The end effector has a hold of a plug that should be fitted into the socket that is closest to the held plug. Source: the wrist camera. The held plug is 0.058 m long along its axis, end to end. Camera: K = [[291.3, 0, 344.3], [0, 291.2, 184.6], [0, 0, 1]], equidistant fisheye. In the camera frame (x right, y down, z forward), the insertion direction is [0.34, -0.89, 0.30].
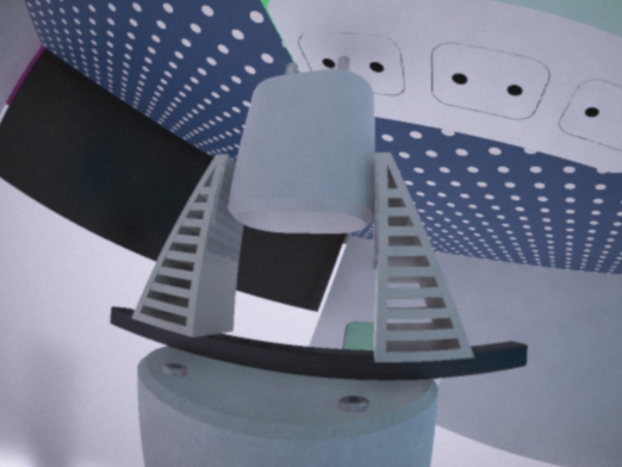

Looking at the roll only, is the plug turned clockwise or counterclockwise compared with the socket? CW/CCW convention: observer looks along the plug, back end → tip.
clockwise
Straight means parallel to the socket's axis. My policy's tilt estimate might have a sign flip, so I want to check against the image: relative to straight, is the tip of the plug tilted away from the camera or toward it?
The tip is tilted away from the camera.
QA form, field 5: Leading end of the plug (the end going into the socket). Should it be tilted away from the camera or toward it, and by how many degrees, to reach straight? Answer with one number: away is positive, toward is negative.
-10°
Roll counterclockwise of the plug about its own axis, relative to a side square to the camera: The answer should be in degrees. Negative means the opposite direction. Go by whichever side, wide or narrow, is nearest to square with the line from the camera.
+20
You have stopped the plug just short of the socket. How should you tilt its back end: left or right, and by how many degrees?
Left, 15°
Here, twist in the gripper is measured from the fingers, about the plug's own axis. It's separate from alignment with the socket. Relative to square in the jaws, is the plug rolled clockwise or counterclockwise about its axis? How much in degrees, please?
counterclockwise, 6°
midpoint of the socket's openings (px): (351, 65)
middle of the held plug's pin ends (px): (317, 62)
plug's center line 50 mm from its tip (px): (301, 194)
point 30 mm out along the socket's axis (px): (321, 131)
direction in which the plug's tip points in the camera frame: [0.04, -0.92, 0.39]
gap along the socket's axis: 5.5 mm
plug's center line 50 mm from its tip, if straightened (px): (254, 189)
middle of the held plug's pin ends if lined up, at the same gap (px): (346, 75)
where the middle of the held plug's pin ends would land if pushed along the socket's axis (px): (323, 52)
